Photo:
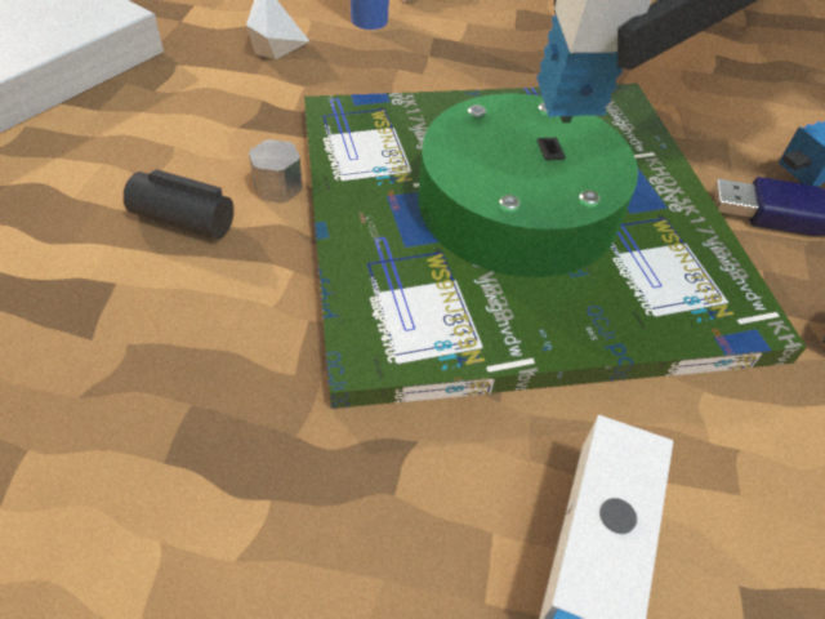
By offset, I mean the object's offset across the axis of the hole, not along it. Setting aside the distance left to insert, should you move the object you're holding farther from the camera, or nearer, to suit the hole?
Farther
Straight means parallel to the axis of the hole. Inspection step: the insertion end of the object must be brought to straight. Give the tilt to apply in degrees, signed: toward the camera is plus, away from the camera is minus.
7°
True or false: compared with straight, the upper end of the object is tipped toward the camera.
True
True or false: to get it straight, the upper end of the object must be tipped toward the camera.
False
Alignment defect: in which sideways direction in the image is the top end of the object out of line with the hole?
Right
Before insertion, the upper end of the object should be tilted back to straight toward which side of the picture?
Left
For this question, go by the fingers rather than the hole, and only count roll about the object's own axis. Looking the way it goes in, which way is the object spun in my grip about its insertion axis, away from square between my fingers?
Clockwise
